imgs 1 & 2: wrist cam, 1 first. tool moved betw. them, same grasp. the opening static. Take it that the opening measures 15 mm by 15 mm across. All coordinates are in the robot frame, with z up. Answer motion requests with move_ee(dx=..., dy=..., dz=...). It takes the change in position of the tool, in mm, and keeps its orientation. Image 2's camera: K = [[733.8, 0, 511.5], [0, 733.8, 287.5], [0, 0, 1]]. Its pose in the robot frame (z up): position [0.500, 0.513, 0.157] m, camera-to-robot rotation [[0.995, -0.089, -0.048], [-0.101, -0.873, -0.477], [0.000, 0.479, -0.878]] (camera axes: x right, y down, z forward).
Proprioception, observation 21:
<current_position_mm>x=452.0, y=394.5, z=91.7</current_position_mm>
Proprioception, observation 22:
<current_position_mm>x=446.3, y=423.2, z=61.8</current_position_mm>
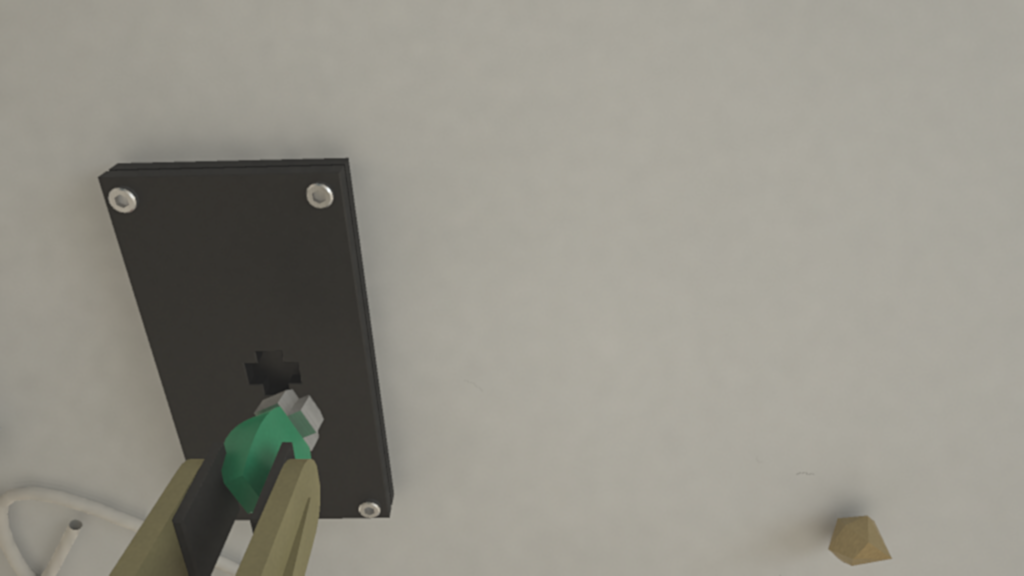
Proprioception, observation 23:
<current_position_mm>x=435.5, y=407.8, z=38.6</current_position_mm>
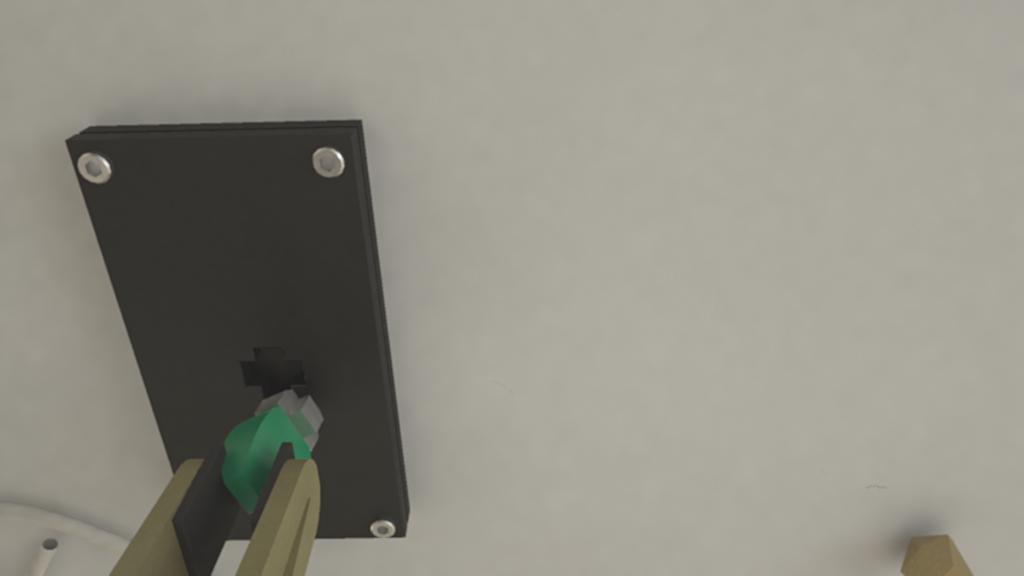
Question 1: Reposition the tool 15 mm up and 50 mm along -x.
move_ee(dx=-50.0, dy=0.0, dz=15.0)
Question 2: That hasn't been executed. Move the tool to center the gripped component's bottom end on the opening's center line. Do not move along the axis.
move_ee(dx=-4.9, dy=8.2, dz=0.0)
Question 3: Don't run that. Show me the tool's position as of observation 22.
x=446.3, y=423.2, z=61.8
